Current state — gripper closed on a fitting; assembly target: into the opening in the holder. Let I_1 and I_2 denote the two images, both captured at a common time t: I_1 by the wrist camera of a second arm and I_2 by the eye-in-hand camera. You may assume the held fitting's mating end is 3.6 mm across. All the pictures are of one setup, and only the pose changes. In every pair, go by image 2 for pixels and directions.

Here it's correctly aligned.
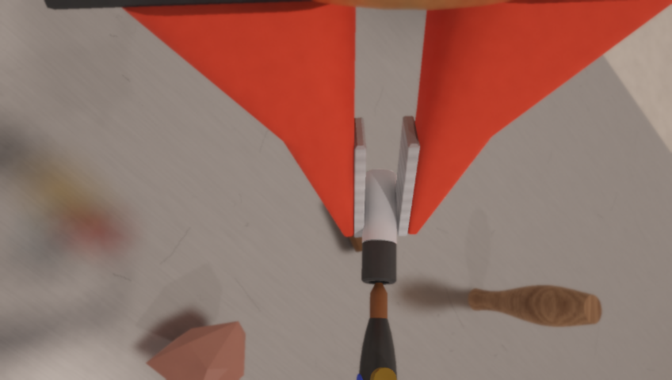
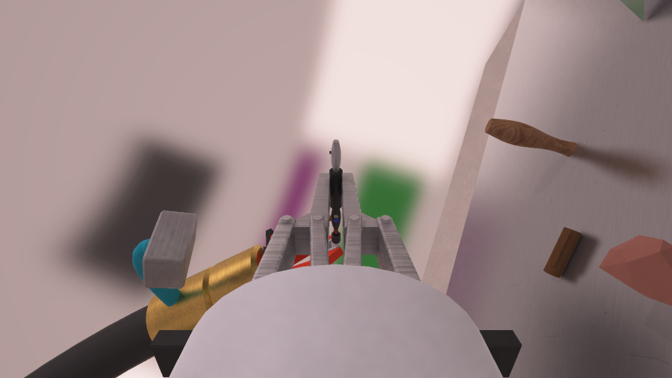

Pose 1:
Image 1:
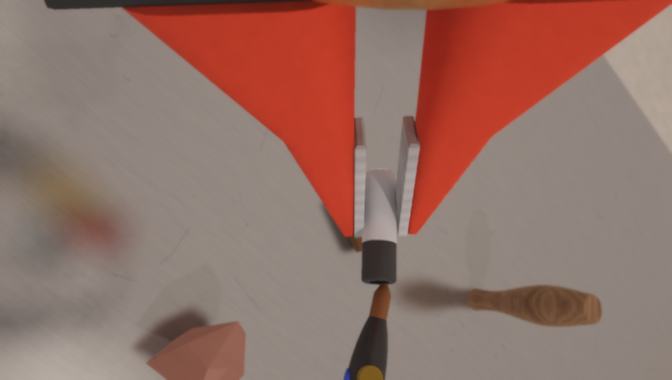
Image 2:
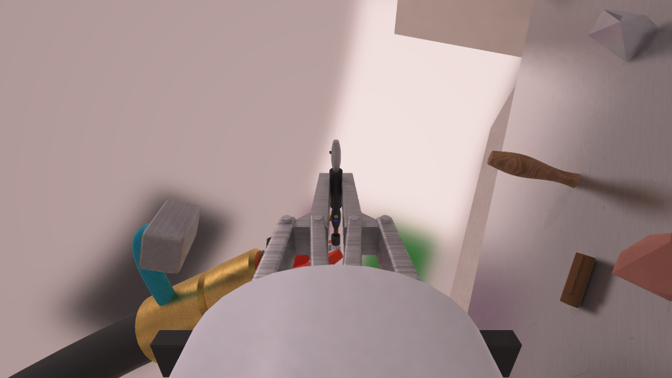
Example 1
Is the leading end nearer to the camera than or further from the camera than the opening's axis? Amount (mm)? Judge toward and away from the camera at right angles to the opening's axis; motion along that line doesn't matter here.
Further, 1.3 mm
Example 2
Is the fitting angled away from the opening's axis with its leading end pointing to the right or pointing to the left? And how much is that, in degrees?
0°
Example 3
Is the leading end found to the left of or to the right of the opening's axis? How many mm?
Right, 0.2 mm
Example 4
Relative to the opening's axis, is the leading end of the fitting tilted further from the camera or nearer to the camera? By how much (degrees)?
Further, 11°
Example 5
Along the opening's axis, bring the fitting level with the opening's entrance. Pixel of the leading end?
(335, 234)

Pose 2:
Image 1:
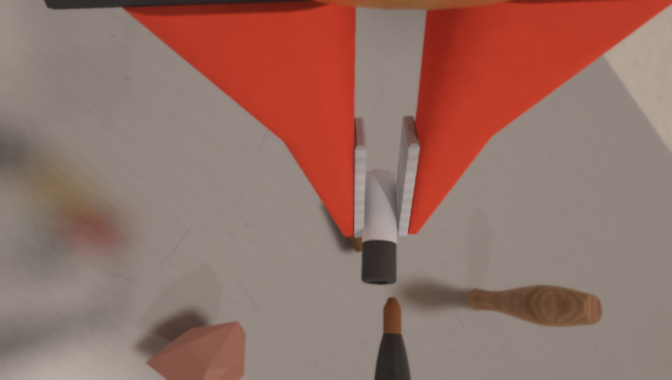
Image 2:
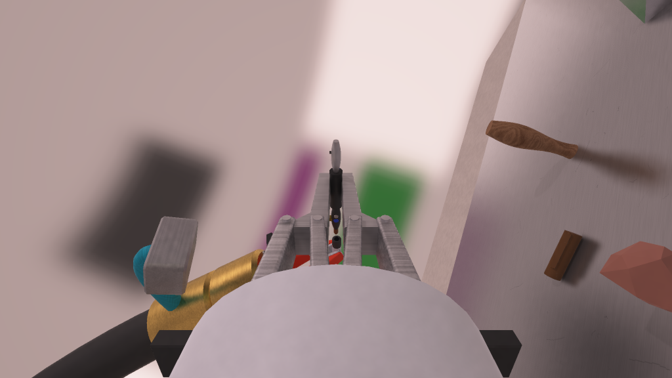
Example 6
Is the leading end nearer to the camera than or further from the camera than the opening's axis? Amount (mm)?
Further, 2.7 mm
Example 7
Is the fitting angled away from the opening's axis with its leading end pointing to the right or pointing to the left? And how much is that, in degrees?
0°
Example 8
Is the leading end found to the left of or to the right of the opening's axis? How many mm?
Left, 0.6 mm
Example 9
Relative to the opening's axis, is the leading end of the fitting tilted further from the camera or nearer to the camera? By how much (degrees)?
0°
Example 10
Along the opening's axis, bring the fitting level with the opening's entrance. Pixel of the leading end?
(335, 236)

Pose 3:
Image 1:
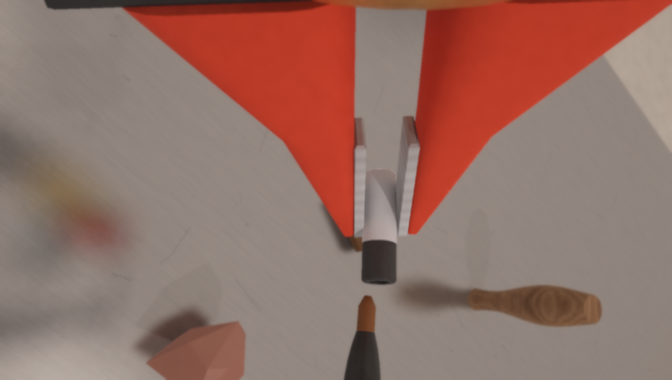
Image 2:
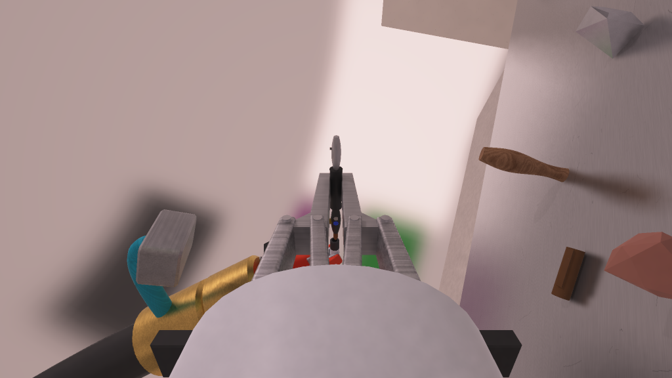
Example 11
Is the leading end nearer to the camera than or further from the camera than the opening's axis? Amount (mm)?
Nearer, 2.1 mm
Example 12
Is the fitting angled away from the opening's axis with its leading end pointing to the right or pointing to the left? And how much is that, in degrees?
0°
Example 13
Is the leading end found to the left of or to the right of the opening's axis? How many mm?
Right, 0.8 mm
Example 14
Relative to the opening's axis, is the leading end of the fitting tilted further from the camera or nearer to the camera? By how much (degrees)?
Further, 3°
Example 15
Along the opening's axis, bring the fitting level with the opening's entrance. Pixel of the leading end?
(335, 241)

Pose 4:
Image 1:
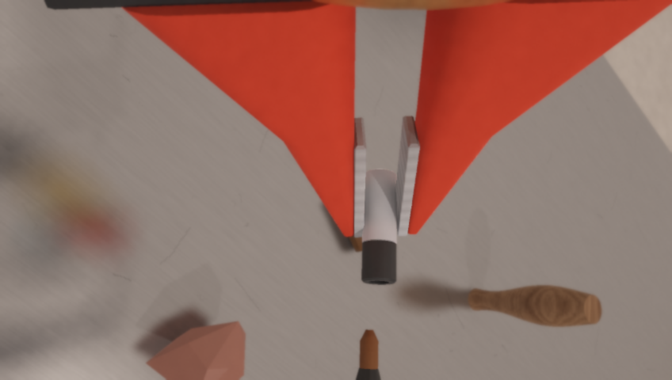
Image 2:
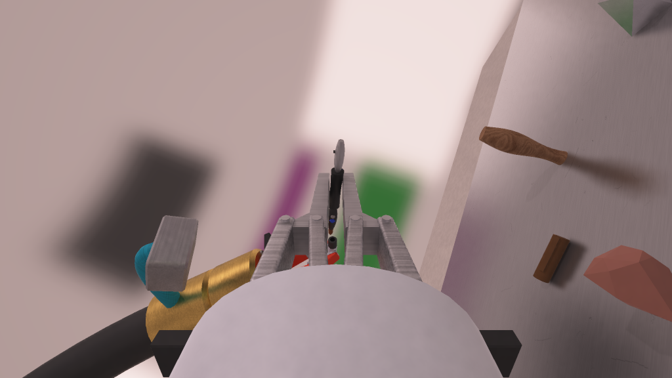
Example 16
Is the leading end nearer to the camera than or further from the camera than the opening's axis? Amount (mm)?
Nearer, 2.3 mm
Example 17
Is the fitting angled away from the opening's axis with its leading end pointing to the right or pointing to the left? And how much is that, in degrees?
Left, 4°
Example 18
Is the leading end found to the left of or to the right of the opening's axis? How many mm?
Left, 1.9 mm
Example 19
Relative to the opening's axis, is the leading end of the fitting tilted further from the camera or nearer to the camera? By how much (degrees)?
Nearer, 1°
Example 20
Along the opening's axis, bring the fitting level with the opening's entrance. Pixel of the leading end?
(330, 241)
